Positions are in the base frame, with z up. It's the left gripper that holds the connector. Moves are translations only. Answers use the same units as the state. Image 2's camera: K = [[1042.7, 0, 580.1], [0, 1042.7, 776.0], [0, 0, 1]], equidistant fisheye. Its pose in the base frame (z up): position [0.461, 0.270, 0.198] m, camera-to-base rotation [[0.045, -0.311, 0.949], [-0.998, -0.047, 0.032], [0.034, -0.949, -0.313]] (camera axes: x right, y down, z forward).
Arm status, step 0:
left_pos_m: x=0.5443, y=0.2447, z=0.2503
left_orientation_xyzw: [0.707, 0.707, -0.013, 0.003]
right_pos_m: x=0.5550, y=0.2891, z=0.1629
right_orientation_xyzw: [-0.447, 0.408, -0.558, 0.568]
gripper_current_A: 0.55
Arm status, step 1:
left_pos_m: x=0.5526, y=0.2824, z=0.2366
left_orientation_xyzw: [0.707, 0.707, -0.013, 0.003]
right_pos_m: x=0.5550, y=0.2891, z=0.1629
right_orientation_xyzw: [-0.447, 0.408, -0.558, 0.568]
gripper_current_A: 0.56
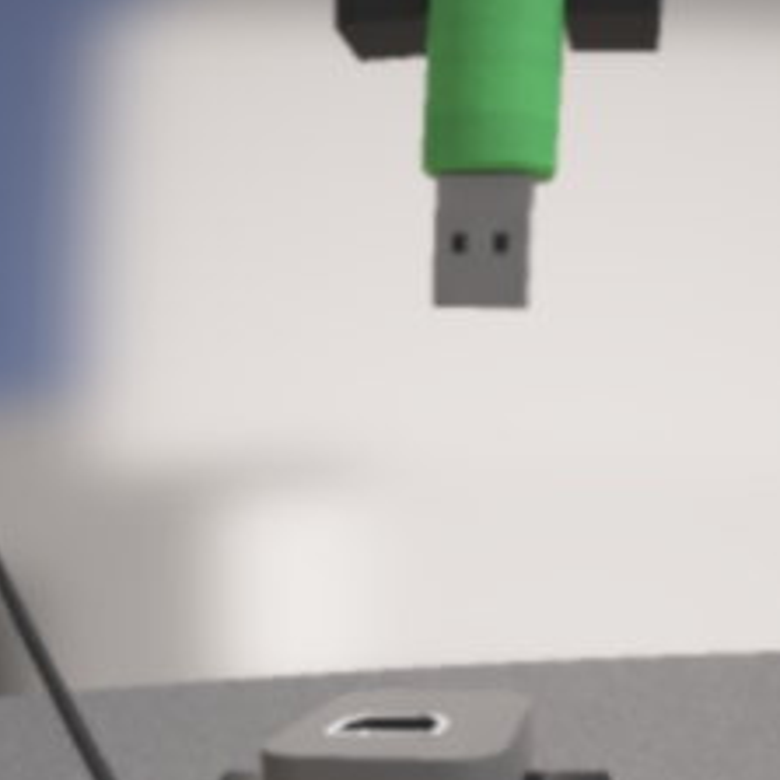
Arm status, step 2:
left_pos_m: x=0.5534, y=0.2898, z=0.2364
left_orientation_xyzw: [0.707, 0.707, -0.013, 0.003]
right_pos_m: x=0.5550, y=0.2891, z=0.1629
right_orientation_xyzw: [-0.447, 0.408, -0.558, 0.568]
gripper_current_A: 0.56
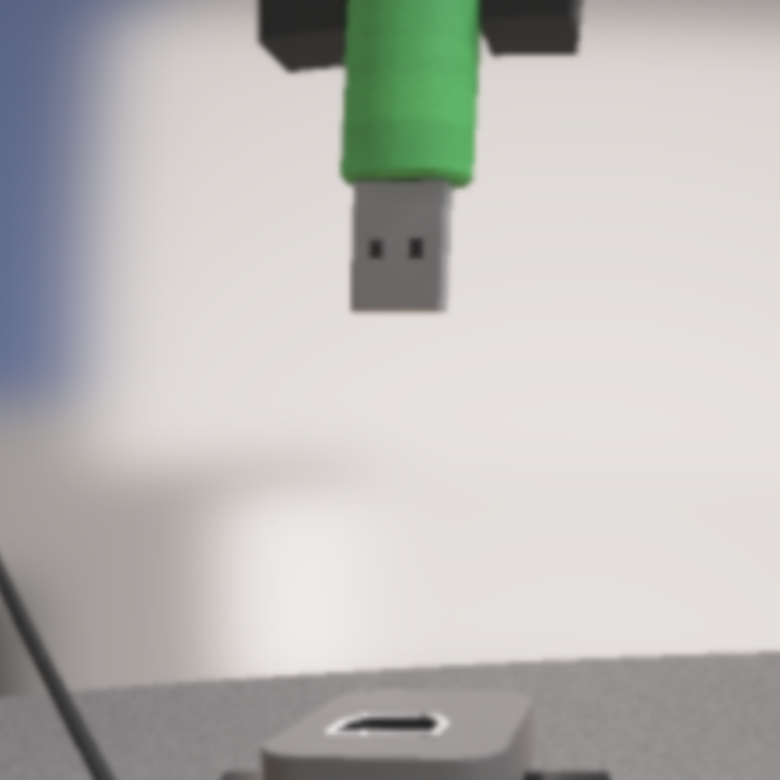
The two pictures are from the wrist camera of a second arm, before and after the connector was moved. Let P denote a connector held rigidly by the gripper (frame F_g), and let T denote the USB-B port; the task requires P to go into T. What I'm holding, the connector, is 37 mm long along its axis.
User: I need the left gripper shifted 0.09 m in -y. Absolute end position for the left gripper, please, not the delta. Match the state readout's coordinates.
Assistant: x=0.5534, y=0.1998, z=0.2364
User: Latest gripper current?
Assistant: 0.56 A
